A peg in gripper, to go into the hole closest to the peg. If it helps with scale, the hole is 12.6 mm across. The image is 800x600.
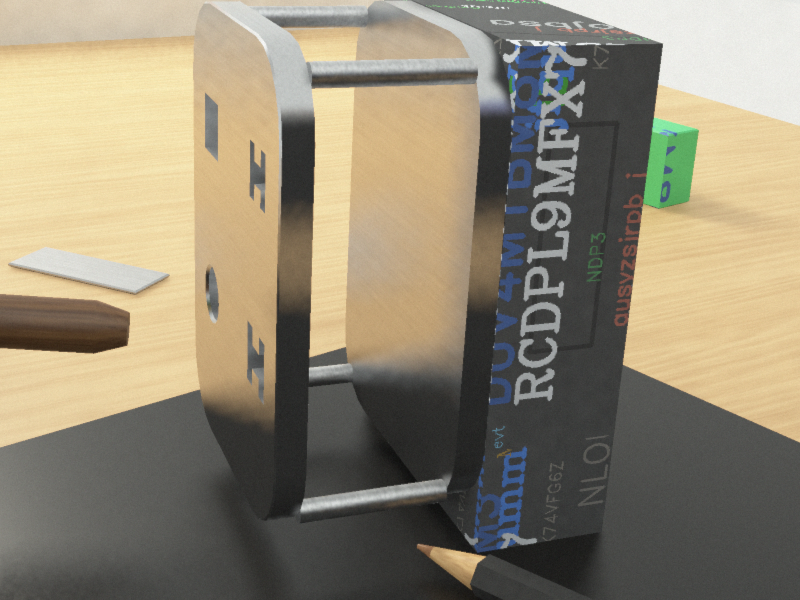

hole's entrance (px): (211, 293)
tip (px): (128, 328)
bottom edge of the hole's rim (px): (214, 320)
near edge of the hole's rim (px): (217, 293)
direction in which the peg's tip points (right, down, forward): [0.99, 0.06, 0.13]
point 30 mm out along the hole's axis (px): (80, 304)
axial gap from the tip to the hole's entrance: 19.6 mm
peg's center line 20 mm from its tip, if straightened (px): (38, 337)
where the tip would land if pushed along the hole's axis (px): (212, 321)
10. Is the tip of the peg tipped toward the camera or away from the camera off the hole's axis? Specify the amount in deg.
toward, 13°
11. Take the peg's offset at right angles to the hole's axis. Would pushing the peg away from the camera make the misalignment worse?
Yes
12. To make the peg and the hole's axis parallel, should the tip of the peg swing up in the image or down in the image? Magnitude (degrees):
up, 9°
